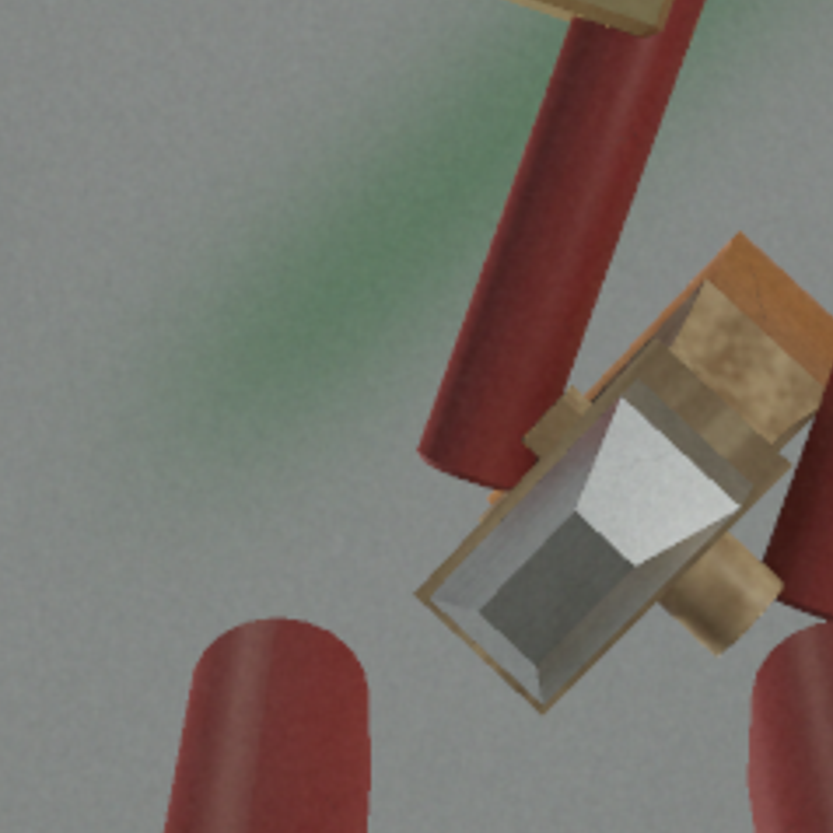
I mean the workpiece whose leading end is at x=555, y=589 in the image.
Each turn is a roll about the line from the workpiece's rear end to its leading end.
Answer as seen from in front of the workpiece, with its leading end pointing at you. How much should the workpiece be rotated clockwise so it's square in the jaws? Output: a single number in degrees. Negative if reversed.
-24.3
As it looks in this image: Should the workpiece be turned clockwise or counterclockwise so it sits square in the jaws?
counterclockwise
